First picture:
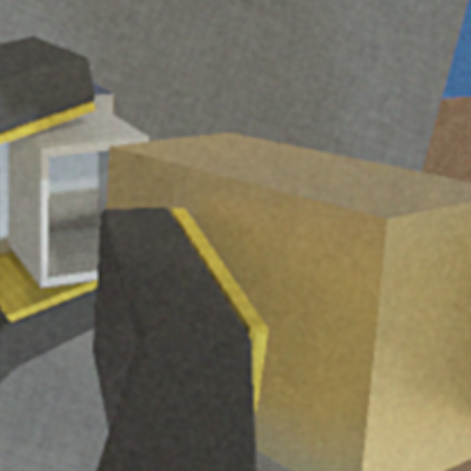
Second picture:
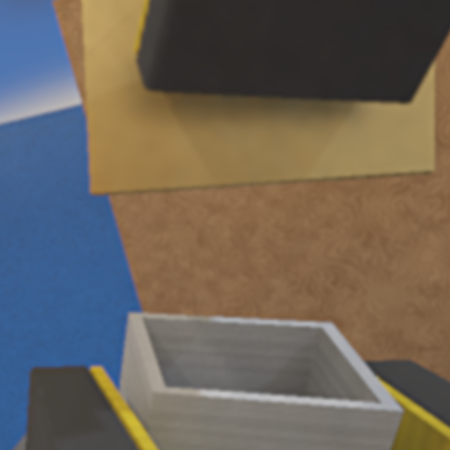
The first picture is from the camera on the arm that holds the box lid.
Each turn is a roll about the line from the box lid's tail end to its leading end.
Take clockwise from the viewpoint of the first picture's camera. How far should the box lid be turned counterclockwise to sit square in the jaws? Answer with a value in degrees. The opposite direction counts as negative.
3
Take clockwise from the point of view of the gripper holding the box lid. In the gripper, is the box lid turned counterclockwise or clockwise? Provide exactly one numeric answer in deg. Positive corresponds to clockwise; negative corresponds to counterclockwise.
3
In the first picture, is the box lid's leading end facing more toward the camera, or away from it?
Away
